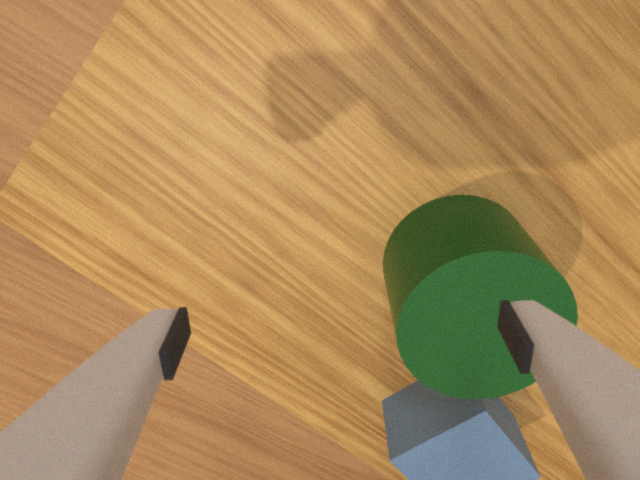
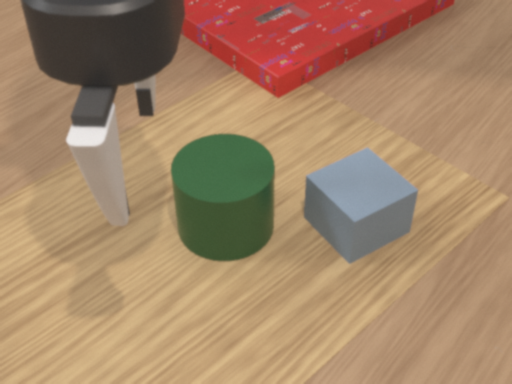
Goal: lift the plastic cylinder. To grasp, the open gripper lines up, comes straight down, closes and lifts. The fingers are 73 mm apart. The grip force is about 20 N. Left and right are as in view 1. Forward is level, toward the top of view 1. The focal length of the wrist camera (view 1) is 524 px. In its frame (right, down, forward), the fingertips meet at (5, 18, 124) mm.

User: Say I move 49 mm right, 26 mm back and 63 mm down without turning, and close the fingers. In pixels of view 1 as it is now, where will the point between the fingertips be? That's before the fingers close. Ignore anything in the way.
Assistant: (472, 278)

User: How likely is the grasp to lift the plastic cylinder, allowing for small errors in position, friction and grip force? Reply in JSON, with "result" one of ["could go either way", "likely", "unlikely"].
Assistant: {"result": "likely"}

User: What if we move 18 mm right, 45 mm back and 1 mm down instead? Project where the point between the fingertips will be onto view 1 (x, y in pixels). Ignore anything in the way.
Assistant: (405, 453)

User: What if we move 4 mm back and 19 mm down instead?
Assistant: (340, 288)
